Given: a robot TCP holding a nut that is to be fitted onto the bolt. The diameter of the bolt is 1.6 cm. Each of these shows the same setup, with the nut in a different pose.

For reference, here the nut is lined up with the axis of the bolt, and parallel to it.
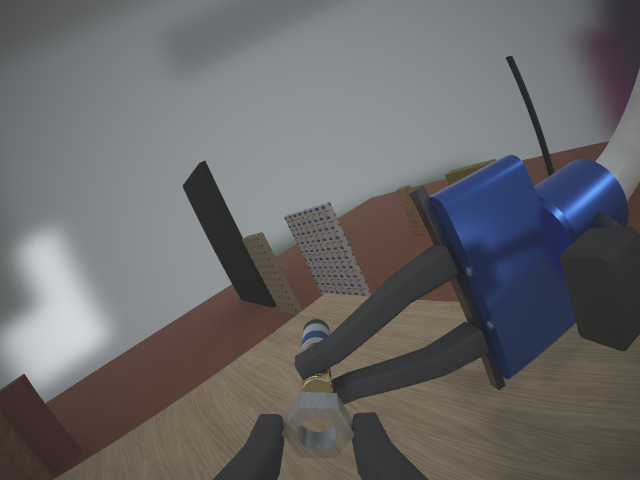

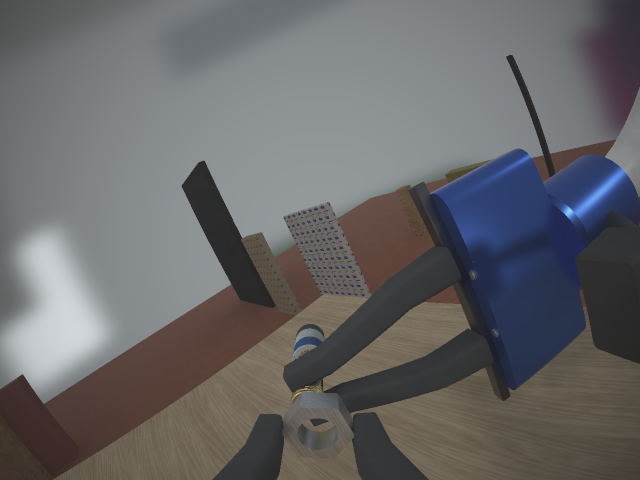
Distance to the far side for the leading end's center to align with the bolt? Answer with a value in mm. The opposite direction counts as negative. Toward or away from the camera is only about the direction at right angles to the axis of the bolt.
0.3

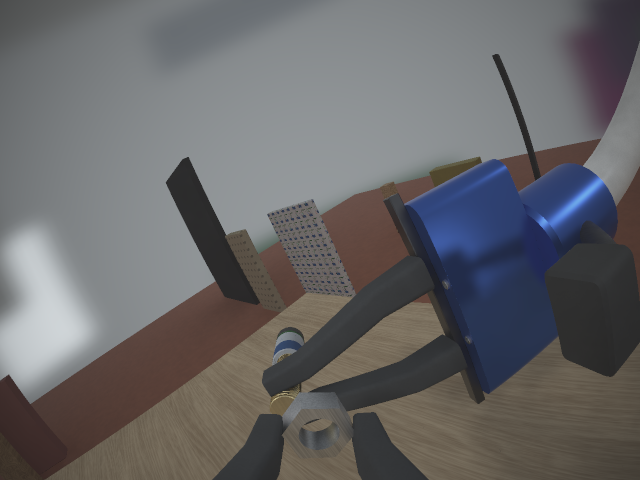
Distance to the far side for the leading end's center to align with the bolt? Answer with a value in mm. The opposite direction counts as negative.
6.0
